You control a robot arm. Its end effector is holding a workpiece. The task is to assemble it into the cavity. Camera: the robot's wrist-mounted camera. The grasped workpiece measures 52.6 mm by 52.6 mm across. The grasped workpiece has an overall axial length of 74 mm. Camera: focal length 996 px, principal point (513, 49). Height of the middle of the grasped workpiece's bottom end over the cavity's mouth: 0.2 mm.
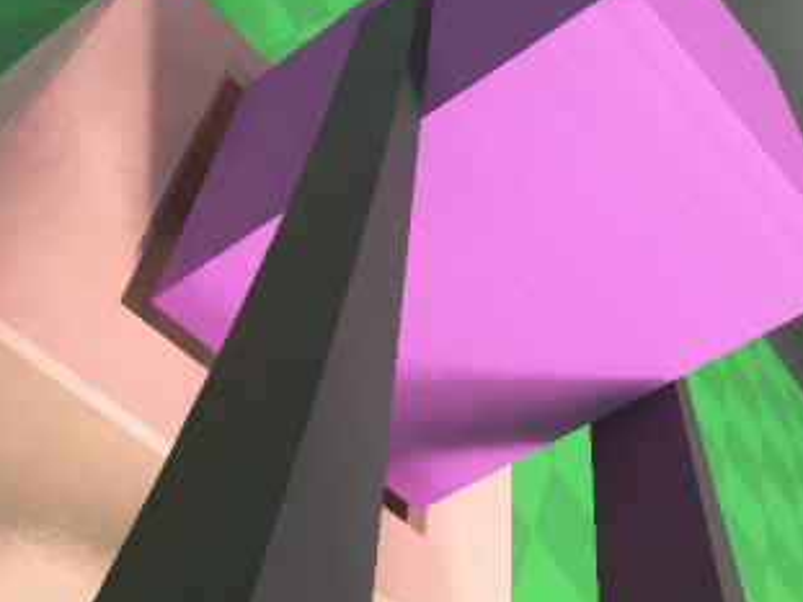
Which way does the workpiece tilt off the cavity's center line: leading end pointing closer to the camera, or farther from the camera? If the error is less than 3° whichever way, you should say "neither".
neither
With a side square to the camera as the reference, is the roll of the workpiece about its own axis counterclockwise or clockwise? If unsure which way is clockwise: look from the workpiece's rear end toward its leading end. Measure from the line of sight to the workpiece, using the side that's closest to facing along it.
Counterclockwise
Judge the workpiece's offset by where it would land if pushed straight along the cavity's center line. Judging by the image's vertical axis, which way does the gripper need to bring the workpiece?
Up
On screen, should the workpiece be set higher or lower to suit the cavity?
higher
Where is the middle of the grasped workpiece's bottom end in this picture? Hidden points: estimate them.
(324, 282)
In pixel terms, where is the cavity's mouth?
(319, 275)
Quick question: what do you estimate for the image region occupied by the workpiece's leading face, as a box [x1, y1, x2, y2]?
[148, 86, 440, 512]
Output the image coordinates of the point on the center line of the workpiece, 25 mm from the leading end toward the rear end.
(444, 207)
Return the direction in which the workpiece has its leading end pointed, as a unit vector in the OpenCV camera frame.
[-0.79, 0.53, 0.30]
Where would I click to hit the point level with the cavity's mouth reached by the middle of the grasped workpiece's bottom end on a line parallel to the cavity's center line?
(323, 283)
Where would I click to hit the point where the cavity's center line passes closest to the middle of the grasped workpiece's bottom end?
(320, 274)
